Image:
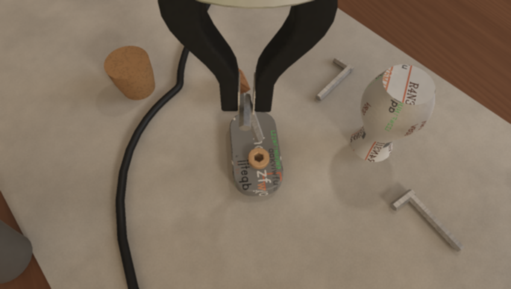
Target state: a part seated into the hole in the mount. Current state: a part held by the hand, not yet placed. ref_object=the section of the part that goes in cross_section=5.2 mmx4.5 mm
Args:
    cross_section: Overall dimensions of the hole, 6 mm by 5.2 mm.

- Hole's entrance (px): (258, 156)
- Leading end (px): (259, 138)
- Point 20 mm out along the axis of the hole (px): (259, 139)
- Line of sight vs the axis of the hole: 27°
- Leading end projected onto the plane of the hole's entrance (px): (258, 156)
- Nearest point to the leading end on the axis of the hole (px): (259, 138)
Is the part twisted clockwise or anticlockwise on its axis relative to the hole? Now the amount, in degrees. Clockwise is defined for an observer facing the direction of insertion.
Hard to tell from this view: somewhere between 18° clockwise and 12° anticlockwise. I'd look again from closer, or from another side.
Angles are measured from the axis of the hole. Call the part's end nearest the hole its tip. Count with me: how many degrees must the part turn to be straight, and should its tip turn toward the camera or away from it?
4 degrees, toward the camera.
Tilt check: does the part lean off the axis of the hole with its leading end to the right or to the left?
Right
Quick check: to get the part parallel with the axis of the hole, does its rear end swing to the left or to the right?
Right
